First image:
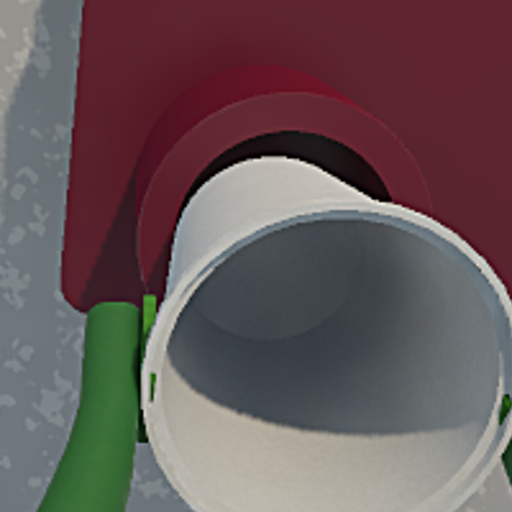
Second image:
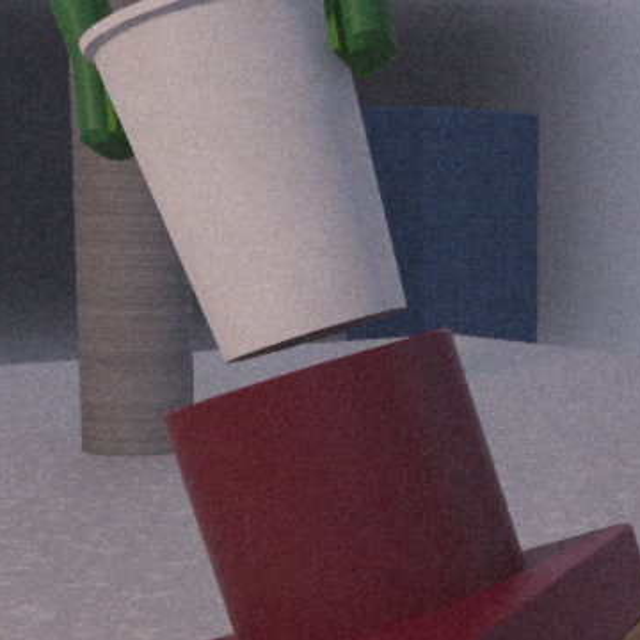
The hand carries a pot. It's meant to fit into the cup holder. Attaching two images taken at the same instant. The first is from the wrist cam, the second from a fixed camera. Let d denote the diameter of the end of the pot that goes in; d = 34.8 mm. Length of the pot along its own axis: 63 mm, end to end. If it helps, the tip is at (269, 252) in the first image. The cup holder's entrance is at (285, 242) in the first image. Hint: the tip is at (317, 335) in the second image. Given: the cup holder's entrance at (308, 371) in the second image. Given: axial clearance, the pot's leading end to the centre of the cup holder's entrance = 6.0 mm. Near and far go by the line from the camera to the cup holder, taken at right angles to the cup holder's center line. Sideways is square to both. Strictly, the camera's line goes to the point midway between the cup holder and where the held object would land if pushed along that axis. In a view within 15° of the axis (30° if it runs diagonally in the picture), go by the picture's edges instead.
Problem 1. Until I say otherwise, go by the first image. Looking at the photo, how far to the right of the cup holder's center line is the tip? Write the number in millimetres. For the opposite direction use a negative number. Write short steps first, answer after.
Tip at (269, 252), cup holder at (285, 242)
Gap along the axis ≈ 6.0 mm
Pushed straight in, it lands at (265, 244)
Its miss has a component of 18.7 px to the left
Scale that way ≈ 5.43 px/mm
Offset = 18.7 / 5.43 = 3.4 mm
Answer: -3.4

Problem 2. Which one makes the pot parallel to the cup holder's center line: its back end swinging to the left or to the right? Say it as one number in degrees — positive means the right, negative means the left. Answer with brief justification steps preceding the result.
Tip at (269, 252)
50 mm back along its center line: (316, 353)
If it were straight, that would be at (314, 353)
The difference has a component of 1.7 px to the right
At about 7.41 px/mm, that's 1.7 / 7.41 = 0.2 mm
Its back end leans asin(0.2 / 50) = 0° that way
Answer: 0
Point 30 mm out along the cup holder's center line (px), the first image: (311, 292)
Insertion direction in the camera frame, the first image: [-0.02, -0.32, 0.95]
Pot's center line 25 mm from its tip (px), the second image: (274, 207)
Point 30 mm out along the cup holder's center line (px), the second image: (258, 218)
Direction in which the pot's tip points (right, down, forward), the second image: [0.30, 0.95, 0.07]
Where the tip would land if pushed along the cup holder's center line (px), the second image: (327, 365)

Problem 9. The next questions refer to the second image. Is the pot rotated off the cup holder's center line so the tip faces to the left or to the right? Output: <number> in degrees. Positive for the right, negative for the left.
0
